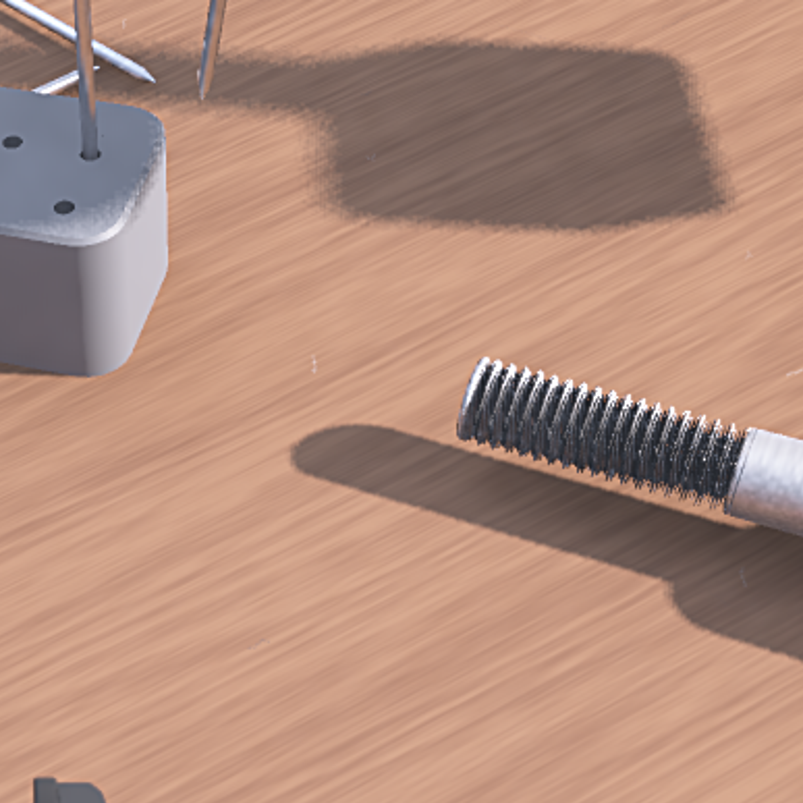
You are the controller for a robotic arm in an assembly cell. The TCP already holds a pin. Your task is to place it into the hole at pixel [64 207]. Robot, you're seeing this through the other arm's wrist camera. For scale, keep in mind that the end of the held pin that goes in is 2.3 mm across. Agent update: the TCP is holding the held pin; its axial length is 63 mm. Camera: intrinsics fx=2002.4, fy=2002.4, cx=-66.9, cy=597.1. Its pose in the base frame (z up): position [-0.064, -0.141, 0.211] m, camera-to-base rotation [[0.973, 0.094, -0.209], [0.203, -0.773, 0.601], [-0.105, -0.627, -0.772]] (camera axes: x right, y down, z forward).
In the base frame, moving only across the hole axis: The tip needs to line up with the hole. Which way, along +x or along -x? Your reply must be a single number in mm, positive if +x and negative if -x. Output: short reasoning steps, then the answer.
Move right ≈ -20.0 mm, along [0.99, 0.16, 0.00]
Move farther from the camera ≈ -18.4 mm, along [-0.16, 0.99, 0.00]
x: -20.0 × 0.99 + -18.4 × -0.16 = -16.9 mm
=> -16.9
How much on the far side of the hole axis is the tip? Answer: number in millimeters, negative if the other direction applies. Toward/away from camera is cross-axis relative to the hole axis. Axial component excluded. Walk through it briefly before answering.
Tip at (201, 98), hole at (64, 207)
Gap along the axis ≈ 3.2 mm
Pushed straight in, it lands at (201, 116)
Its miss has a component of 82.8 px farther from the camera
Scale that way ≈ 4.49 px/mm
Offset = 82.8 / 4.49 = 18.4 mm
=> 18.4
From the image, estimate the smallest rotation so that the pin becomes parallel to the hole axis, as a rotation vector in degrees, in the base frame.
[1, -8, 0]
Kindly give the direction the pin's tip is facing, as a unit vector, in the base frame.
[-0.14, -0.02, -0.99]
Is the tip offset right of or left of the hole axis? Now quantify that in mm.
20.0 mm right
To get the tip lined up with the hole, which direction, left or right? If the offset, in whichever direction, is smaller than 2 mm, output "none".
left
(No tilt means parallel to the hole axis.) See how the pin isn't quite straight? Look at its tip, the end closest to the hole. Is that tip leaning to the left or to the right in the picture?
Left
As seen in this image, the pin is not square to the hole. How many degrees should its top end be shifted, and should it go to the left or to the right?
8 degrees, to the left
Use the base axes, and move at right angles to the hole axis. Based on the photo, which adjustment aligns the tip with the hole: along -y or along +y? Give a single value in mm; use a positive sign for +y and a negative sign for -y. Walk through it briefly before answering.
Move right ≈ -20.0 mm, along [0.99, 0.16, 0.00]
Move farther from the camera ≈ -18.4 mm, along [-0.16, 0.99, 0.00]
y: -20.0 × 0.16 + -18.4 × 0.99 = -21.4 mm
=> -21.4
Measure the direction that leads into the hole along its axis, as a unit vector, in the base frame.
[0.00, 0.00, -1.00]
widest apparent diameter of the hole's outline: 21 px
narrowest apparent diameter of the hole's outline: 14 px
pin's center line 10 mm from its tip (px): (211, 40)
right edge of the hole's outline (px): (74, 206)
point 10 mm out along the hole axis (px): (60, 150)
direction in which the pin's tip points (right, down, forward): [-0.03, 0.62, 0.78]
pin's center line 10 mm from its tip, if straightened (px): (201, 40)
